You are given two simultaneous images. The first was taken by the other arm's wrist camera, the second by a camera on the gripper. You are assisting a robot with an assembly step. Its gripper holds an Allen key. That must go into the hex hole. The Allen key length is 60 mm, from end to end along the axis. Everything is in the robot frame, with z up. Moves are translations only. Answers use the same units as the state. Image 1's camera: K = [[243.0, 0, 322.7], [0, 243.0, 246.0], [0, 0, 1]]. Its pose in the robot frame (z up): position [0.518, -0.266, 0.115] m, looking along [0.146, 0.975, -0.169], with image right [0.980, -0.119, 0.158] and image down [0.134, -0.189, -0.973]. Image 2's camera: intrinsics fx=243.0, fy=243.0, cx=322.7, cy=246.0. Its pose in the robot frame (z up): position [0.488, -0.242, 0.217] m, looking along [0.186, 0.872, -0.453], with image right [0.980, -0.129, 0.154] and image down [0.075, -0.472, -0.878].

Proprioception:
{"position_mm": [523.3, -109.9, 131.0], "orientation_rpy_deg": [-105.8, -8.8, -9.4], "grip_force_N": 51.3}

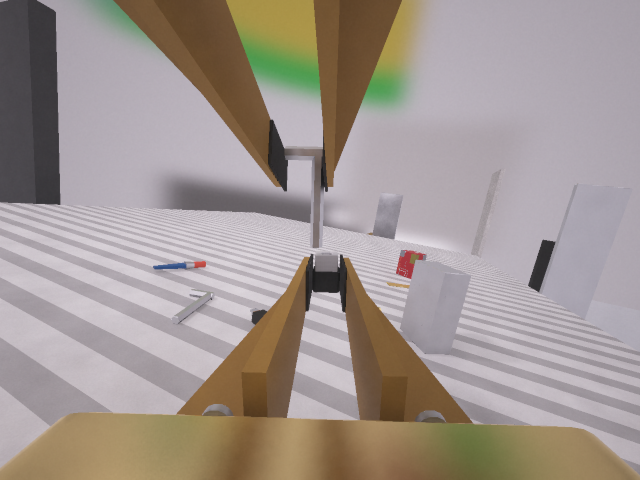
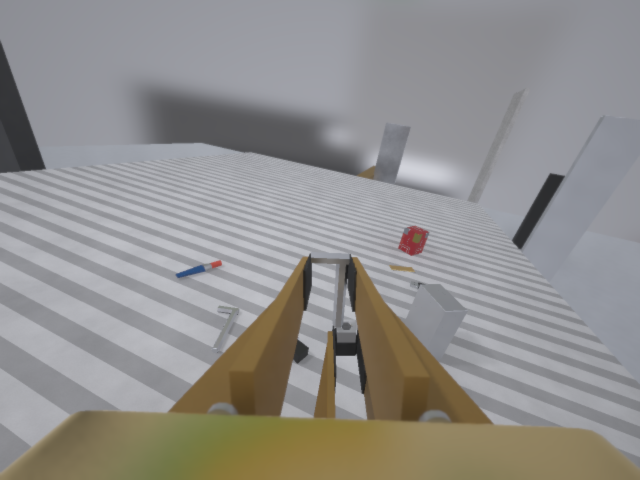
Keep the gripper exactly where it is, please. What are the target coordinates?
[523.3, -109.9, 131.0]
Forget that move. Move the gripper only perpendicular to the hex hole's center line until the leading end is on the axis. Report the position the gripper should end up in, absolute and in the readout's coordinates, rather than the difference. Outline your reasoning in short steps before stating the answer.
Now at [523.3, -109.9, 131.0]
Move by [7.0, 2.4, 1.0]
x: 523.3 + 7.0 = 530.3
y: -109.9 + 2.4 = -107.5
z: 131.0 + 1.0 = 132.0
Final answer: [530.3, -107.5, 132.0]
